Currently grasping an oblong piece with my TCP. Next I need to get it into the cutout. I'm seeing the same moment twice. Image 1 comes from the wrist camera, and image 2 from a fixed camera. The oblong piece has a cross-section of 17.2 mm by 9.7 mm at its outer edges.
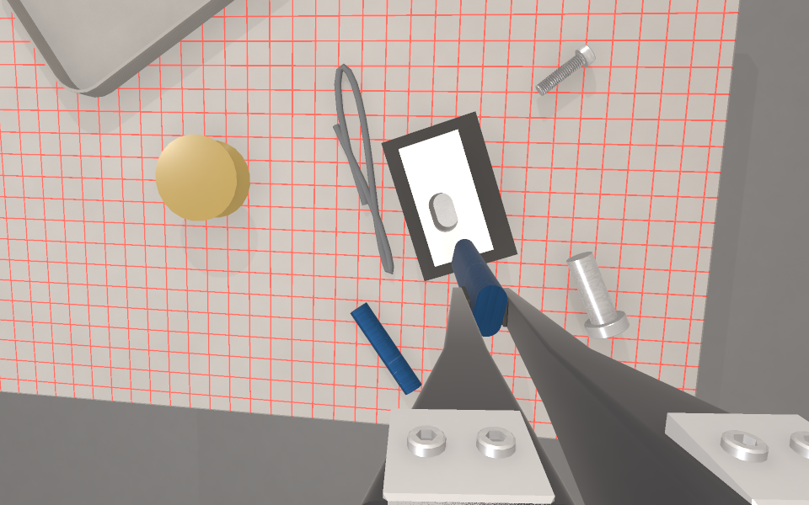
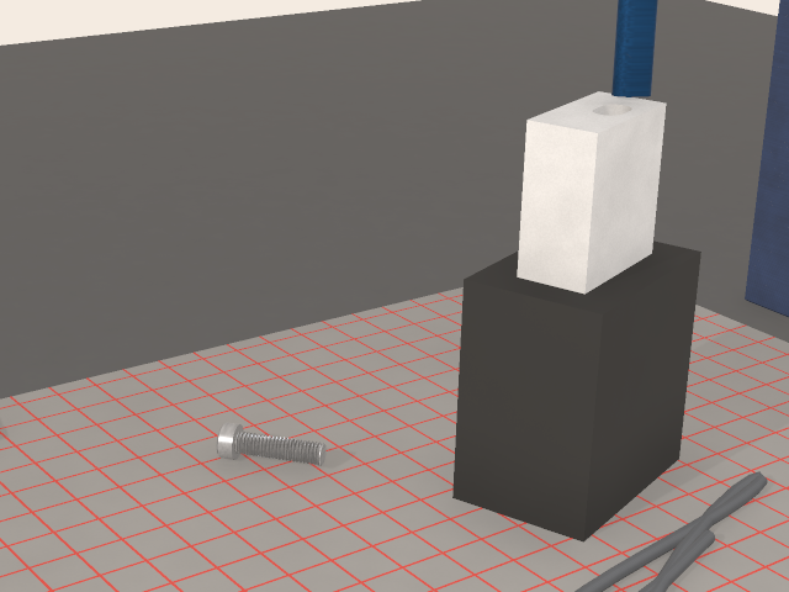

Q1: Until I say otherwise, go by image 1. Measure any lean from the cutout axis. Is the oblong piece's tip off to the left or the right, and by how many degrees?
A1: The left, 5°
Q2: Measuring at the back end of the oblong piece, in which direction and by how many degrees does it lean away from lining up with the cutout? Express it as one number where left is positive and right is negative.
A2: -5°
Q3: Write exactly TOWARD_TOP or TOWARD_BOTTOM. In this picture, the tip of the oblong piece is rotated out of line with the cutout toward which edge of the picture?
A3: TOWARD_TOP
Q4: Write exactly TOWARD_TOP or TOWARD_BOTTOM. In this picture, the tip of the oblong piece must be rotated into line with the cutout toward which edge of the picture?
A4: TOWARD_BOTTOM
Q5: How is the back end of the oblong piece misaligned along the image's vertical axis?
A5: Tilted down
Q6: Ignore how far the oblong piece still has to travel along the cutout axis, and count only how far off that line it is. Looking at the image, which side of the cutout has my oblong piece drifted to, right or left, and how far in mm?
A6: Right, 9.9 mm
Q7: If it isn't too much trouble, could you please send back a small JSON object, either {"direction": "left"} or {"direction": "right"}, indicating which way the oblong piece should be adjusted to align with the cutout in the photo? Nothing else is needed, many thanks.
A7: {"direction": "left"}
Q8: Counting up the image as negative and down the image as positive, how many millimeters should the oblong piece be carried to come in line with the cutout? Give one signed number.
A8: -21.2 mm
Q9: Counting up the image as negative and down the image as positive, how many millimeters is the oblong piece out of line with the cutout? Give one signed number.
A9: +21.2 mm
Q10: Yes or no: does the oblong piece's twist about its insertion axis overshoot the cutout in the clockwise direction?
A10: Yes
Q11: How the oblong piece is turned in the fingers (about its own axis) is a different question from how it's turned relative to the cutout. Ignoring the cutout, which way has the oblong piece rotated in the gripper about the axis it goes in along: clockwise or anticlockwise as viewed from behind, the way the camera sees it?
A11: clockwise
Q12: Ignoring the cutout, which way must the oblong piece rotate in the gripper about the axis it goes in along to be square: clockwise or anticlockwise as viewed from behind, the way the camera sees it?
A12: anticlockwise
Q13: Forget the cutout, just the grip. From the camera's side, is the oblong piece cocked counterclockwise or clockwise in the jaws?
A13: clockwise
